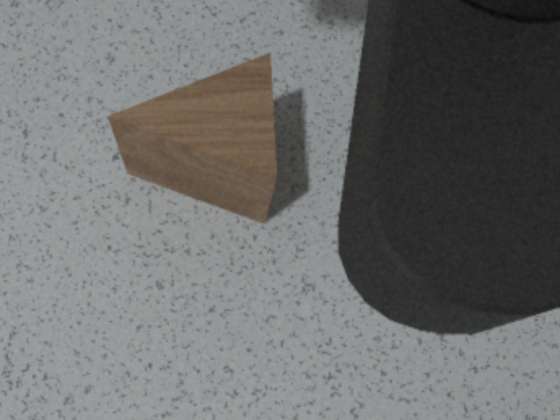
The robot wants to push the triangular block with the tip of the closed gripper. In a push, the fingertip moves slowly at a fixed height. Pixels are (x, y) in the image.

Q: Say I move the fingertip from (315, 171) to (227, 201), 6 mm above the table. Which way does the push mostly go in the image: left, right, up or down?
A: left

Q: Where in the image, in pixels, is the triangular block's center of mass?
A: (217, 146)

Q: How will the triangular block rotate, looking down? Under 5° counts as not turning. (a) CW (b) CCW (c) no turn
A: a
